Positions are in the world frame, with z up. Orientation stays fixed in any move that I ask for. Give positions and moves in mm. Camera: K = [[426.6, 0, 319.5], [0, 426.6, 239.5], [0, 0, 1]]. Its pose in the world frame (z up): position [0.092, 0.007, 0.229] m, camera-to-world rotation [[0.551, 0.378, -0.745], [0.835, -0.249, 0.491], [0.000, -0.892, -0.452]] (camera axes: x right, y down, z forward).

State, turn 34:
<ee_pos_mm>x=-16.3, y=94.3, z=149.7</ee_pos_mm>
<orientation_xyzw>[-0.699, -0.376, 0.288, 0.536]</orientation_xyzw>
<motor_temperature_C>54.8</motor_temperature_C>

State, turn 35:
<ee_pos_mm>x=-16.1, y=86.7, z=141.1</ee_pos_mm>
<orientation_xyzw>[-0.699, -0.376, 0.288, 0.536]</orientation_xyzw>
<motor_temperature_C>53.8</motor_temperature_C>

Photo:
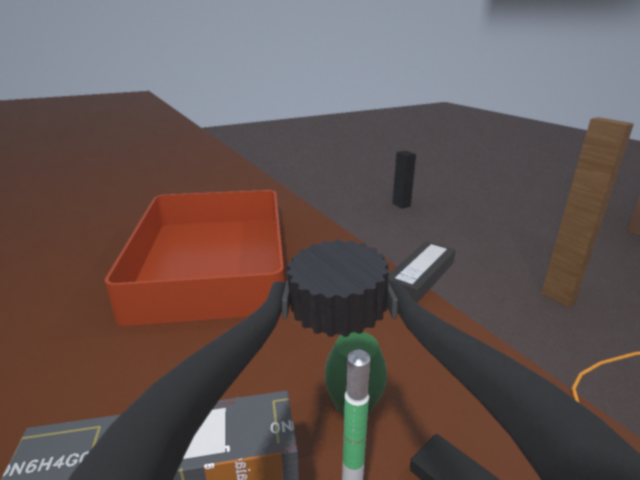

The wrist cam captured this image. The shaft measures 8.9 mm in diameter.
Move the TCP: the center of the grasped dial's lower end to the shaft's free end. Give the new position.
x=-14.4, y=96.0, z=114.2

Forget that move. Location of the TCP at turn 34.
x=-16.3, y=94.3, z=149.7

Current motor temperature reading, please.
53.8 C
